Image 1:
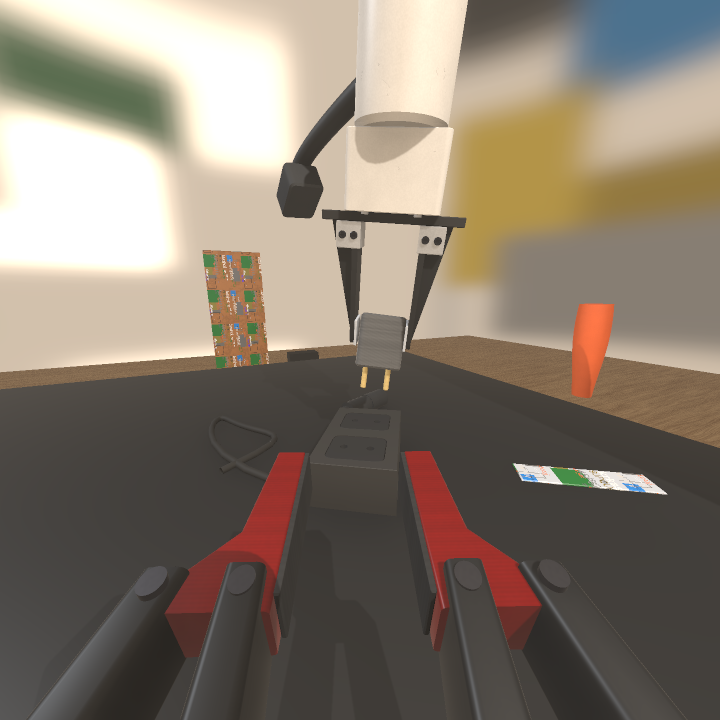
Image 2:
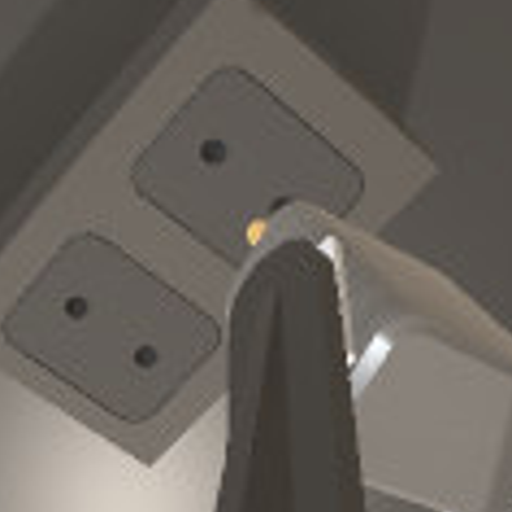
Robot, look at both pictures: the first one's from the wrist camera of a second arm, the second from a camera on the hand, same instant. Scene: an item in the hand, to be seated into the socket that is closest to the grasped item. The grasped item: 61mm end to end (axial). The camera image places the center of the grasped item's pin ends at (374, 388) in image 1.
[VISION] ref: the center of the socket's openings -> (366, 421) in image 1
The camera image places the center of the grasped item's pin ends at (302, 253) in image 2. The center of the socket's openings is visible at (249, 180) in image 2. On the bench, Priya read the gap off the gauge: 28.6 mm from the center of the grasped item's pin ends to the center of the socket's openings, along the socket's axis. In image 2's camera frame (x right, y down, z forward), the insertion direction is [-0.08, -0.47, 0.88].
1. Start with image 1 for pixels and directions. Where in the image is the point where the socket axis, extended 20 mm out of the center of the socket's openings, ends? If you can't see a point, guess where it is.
(365, 398)
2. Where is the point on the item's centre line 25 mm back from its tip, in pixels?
(378, 359)
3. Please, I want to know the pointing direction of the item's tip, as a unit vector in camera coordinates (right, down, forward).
[-0.12, 0.99, 0.09]
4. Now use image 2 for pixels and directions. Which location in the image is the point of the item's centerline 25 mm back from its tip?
(355, 313)
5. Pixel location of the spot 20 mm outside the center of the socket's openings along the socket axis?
(261, 218)
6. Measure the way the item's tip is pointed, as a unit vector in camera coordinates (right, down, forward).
[-0.26, -0.42, 0.87]
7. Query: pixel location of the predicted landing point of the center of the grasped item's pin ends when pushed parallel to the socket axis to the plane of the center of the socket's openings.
(280, 194)
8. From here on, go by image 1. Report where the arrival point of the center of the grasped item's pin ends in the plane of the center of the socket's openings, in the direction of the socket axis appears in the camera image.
(374, 420)
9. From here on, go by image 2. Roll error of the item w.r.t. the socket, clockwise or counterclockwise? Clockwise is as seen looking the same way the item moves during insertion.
Counterclockwise
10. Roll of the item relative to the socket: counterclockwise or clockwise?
Counterclockwise
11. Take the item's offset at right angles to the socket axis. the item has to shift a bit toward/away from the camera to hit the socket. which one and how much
toward, 5.0 mm
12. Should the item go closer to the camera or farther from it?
Closer
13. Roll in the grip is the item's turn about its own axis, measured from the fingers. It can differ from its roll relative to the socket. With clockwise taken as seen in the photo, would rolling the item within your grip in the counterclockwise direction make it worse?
Yes
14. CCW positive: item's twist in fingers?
+10°
